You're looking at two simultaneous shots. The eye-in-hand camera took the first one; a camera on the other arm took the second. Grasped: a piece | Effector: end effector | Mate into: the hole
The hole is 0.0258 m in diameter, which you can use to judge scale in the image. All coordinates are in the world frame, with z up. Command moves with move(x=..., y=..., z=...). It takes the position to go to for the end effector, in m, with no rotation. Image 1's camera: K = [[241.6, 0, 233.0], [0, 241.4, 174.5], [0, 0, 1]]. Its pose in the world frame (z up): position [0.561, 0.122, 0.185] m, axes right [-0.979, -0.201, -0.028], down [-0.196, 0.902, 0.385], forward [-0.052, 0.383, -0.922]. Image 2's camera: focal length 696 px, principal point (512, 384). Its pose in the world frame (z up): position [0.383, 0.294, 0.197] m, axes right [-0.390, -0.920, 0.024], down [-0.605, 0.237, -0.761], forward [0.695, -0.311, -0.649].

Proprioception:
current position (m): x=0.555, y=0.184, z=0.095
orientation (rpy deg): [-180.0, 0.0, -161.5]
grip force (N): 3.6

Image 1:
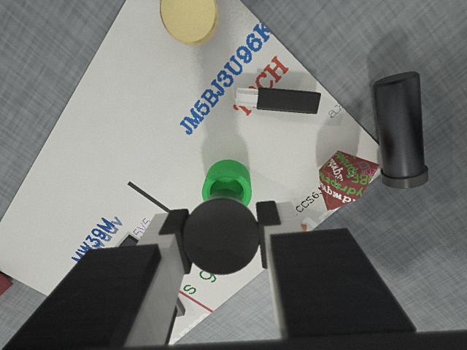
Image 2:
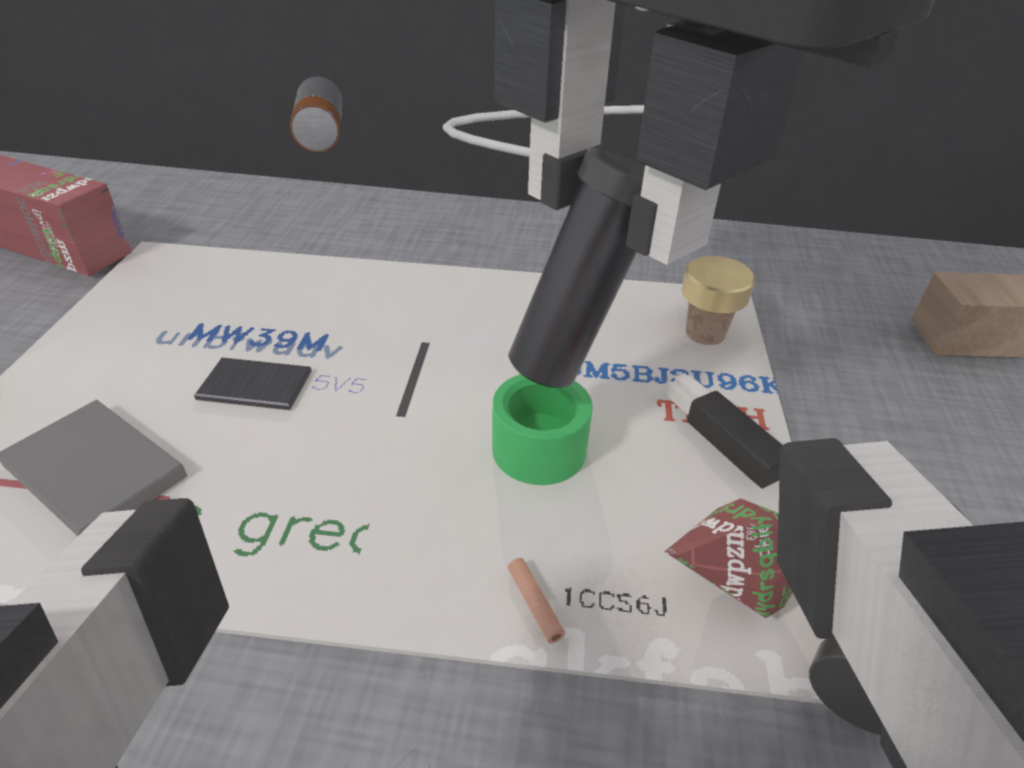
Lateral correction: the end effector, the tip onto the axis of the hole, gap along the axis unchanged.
move(x=0.555, y=0.182, z=0.095)
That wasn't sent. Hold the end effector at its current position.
move(x=0.555, y=0.184, z=0.095)
